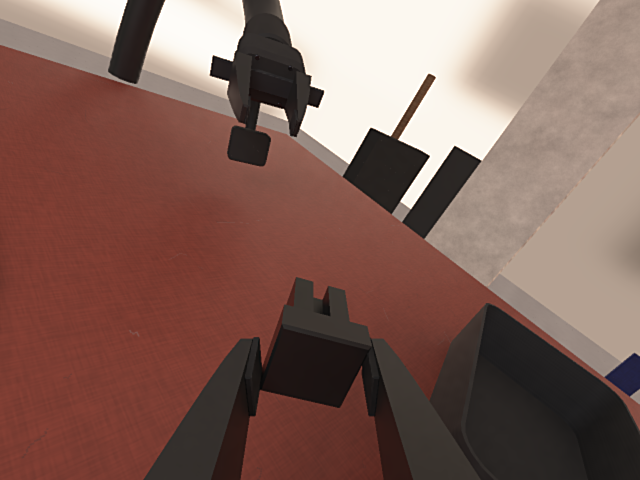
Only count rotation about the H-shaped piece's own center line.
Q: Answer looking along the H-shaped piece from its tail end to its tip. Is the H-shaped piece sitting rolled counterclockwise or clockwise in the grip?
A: Clockwise
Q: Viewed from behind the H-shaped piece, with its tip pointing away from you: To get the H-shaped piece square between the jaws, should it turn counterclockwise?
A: Yes
